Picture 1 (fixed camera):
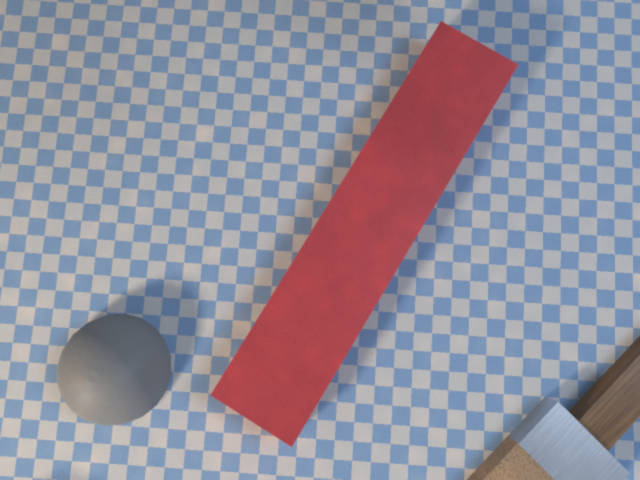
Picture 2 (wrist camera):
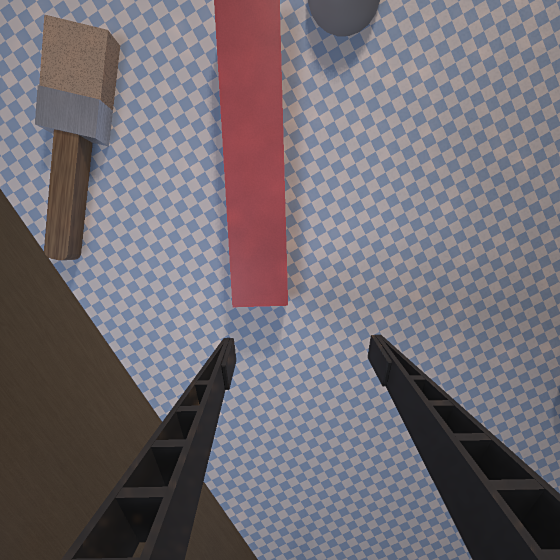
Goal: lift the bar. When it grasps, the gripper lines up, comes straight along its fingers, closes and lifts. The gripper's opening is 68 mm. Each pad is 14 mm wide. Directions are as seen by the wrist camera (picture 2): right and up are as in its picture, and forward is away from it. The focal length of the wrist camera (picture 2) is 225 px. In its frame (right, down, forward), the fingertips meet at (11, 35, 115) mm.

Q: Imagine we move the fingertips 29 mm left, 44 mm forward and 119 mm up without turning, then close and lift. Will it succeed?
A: Yes.

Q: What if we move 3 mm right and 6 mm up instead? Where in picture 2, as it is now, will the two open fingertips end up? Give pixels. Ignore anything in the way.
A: (240, 338) and (373, 334)

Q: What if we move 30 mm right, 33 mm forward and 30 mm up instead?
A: (290, 288) and (394, 285)

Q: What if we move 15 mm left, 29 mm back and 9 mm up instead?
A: (180, 348) and (359, 344)

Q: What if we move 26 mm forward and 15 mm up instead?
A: (244, 312) and (352, 309)

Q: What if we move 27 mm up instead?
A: (235, 296) and (368, 293)

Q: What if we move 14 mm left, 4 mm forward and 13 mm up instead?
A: (209, 321) and (338, 318)

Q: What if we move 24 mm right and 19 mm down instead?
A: (282, 385) and (415, 382)
